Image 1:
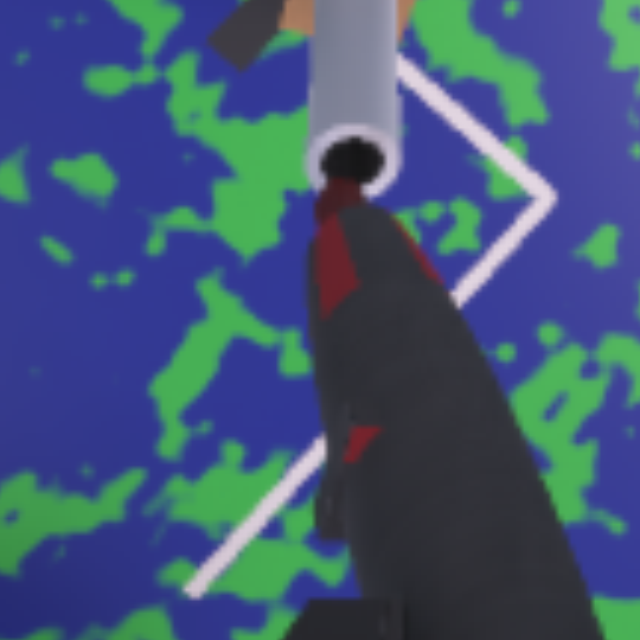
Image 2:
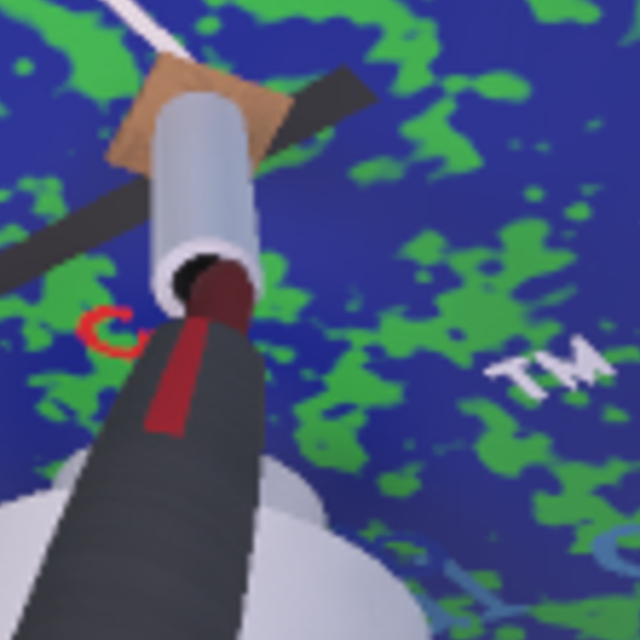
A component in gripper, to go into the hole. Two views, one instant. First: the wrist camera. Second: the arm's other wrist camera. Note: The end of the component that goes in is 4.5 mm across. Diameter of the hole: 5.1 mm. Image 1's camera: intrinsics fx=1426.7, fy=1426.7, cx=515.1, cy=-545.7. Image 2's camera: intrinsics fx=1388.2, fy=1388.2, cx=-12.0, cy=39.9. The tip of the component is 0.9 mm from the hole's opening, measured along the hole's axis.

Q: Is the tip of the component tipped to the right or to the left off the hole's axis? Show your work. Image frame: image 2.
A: Tip at (231, 270)
20 mm back along its center line: (165, 504)
If it were straight, that would be at (247, 473)
The difference has a component of 84.7 px to the left
At about 16.99 px/mm, that's 84.7 / 16.99 = 5.0 mm
Its back end leans asin(5.0 / 20) = 14° that way, so its tip points to the right
=> Right
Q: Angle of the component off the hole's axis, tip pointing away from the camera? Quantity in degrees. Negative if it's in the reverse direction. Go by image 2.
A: -10
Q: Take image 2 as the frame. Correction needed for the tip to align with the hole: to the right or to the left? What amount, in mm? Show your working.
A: Tip at (231, 270), hole at (207, 284)
Gap along the axis ≈ 0.9 mm
Pushed straight in, it lands at (230, 263)
Its miss has a component of 24.3 px to the right
Scale that way ≈ 14.04 px/mm
Offset = 24.3 / 14.04 = 1.7 mm
=> 1.7 mm left
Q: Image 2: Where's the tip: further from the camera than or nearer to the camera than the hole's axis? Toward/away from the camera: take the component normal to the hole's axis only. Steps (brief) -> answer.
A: Image 2: tip at (231, 270), hole at (207, 284)
Image 1: tip at (335, 191), hole at (352, 163)
Let g be the gap along the axis, d the offset away from image 2's camera, and s the offset to the right in image 2
s ≈ 1.7 mm
In image 2 it looks -0.9 mm out along the axis: 0.59 g + 0.81 d - 0.01 s = -0.9
In image 1 it looks 2.1 mm out along the axis: 0.68 g - 0.72 d + 0.12 s = 2.1
Solving: g = 0.9 mm, d = -1.8 mm
=> Nearer
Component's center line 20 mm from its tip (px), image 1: (392, 356)
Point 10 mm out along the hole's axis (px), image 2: (212, 375)
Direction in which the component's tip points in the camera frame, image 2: [0.33, -0.59, 0.74]
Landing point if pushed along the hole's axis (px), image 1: (335, 183)
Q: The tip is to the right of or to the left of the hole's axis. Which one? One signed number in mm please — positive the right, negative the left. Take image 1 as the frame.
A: -1.4
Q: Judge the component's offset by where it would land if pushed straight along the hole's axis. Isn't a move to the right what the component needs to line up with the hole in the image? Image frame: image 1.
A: Yes
